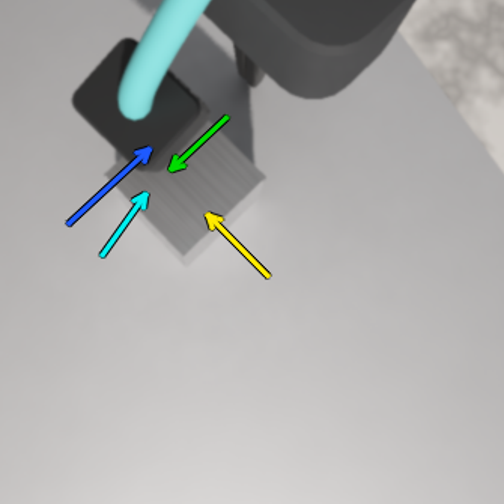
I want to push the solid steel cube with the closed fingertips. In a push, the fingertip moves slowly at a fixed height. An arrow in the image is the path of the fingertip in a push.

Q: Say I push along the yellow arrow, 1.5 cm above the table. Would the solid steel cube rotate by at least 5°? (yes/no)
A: no
